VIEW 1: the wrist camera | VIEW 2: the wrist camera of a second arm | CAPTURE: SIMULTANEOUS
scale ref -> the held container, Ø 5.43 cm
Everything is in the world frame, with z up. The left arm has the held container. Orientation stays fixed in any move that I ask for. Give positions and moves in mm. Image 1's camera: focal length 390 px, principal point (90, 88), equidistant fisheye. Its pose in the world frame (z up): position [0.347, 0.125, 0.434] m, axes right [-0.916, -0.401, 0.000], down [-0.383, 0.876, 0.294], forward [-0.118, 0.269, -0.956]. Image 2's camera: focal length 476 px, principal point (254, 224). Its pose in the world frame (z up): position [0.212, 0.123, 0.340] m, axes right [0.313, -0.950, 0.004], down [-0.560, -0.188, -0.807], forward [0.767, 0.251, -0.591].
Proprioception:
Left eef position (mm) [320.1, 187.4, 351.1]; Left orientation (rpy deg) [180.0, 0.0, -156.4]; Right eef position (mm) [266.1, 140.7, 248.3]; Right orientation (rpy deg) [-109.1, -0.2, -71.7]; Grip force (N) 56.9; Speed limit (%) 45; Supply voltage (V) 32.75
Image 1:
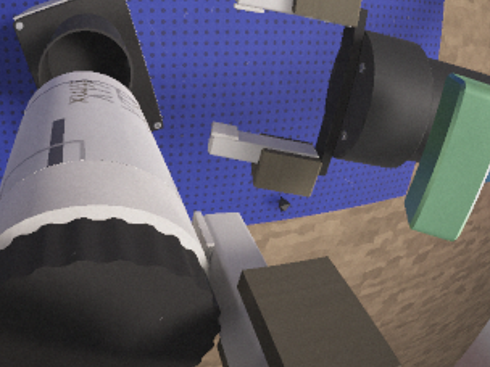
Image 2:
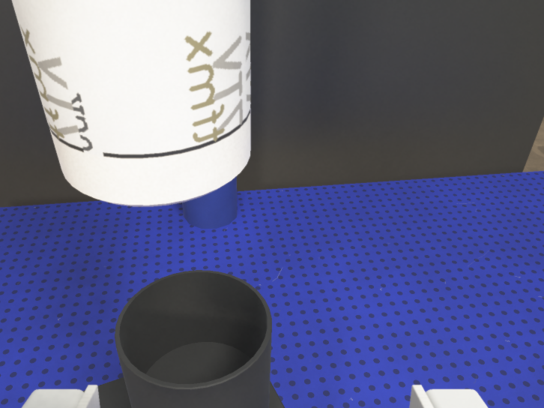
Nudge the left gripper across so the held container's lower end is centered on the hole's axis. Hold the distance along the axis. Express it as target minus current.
[1.7, -5.1, 0.0]

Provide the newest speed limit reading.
45%

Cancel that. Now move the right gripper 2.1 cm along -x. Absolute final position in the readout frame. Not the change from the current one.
[245.1, 140.7, 248.3]
